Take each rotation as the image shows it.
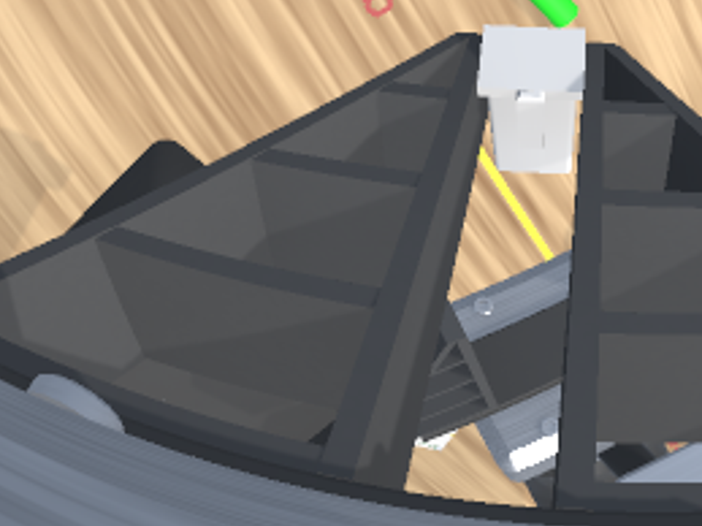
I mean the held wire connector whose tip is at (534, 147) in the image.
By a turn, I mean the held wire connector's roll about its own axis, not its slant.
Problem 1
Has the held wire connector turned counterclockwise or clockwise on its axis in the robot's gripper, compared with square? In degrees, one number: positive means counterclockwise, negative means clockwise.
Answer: 2.3
